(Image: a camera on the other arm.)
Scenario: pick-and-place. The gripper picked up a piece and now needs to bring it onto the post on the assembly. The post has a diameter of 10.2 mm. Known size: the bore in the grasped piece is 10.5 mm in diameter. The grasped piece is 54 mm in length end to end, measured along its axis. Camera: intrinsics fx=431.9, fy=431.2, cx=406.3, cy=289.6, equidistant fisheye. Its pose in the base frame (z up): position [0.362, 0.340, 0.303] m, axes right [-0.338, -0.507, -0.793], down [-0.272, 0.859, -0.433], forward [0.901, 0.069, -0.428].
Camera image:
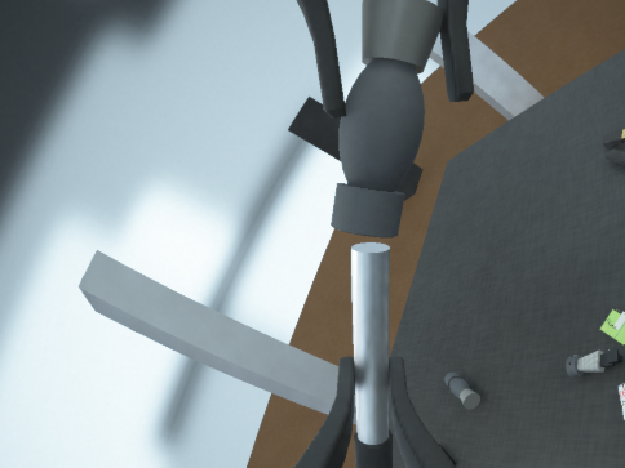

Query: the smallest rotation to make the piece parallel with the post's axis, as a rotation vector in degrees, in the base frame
[-10, 0, -2]
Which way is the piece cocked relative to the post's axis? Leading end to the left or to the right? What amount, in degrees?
Left, 9°
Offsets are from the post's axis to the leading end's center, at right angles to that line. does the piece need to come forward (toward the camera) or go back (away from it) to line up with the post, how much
back, 9.9 mm
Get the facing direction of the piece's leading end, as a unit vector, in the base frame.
[0.04, 0.92, -0.39]
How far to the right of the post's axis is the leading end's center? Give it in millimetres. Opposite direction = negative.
-1.6
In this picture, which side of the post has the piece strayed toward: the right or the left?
It has strayed toward the left.
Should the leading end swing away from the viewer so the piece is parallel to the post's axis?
Yes
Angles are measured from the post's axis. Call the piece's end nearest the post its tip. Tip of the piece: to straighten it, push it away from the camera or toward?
Away
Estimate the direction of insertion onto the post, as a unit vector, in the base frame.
[0.08, 0.84, -0.54]
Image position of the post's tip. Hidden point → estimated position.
(370, 247)
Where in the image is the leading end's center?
(364, 230)
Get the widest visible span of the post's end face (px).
39 px
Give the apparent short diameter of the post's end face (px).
10 px
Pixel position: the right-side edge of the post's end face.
(389, 247)
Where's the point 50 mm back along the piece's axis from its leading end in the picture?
(400, 25)
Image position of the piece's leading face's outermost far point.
(364, 225)
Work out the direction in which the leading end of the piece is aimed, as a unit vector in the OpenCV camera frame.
[-0.17, 0.95, 0.27]
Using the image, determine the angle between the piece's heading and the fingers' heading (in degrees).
20°
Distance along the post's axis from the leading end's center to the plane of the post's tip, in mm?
7.0 mm
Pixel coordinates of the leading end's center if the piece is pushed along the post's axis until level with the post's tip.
(364, 258)
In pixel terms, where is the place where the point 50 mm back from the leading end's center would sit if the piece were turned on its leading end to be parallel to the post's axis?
(366, 18)
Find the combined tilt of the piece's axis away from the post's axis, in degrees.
10°
